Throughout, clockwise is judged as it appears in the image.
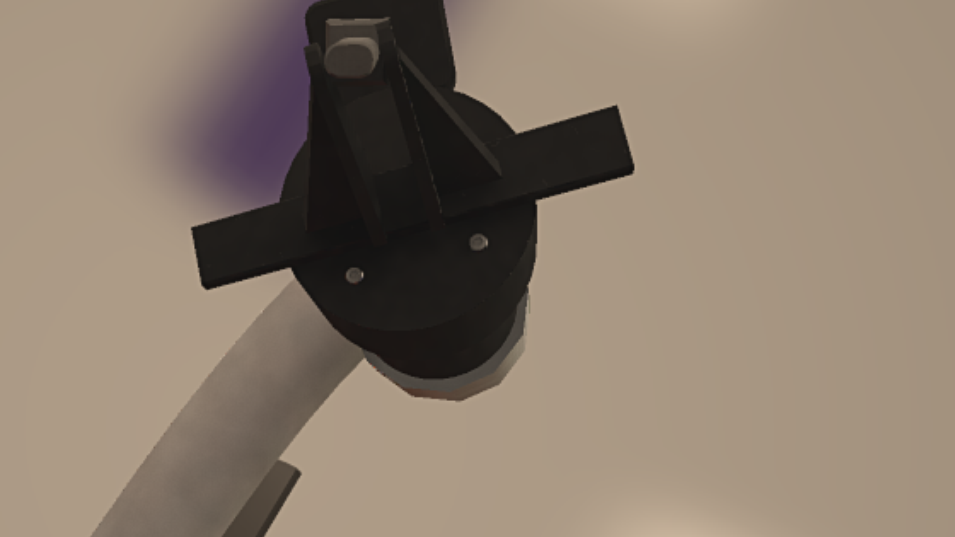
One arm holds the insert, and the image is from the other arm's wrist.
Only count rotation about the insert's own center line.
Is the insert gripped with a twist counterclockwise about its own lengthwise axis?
No

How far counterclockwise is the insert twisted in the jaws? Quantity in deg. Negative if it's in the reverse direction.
-16
